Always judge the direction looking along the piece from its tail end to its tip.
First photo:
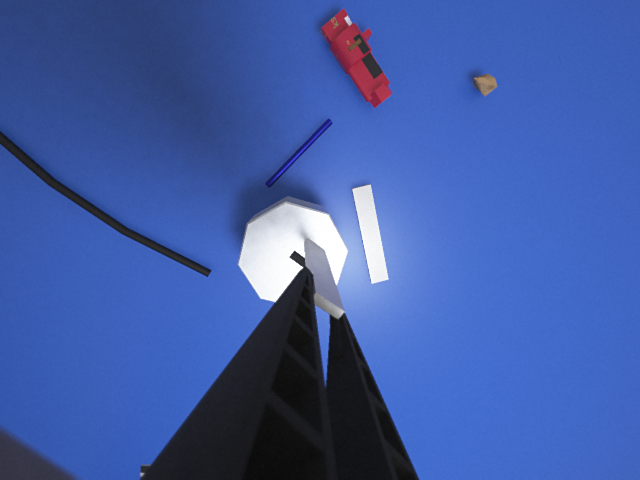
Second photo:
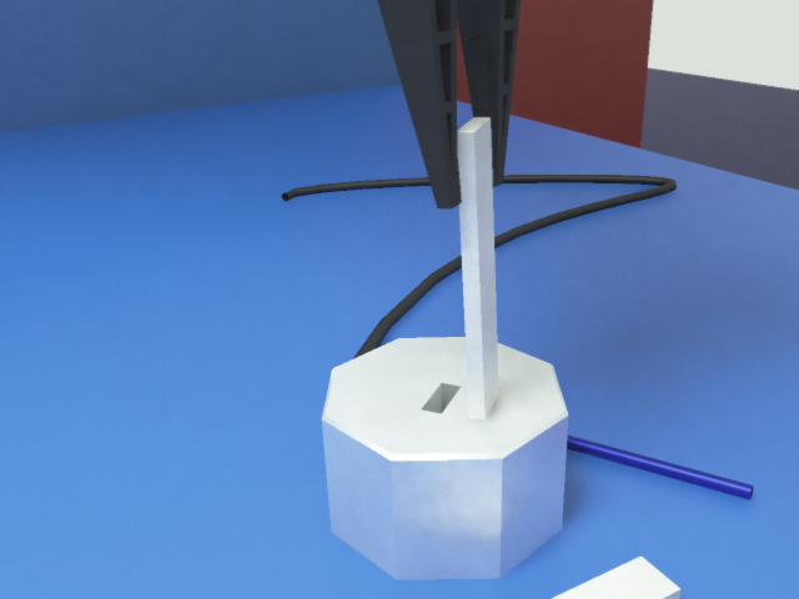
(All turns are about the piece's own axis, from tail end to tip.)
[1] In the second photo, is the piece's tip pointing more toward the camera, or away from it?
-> away
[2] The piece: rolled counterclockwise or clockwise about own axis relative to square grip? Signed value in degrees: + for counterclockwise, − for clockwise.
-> 14
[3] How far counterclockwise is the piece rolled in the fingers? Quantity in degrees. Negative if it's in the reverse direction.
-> 14
